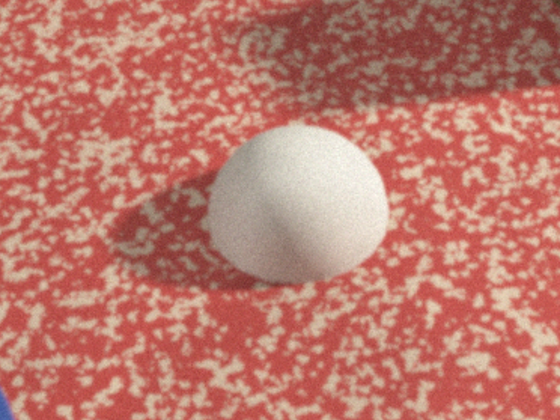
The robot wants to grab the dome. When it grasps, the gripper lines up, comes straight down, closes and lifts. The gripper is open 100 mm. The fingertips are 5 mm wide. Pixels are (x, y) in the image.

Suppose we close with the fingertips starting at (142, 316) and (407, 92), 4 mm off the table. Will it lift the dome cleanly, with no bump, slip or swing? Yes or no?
Yes
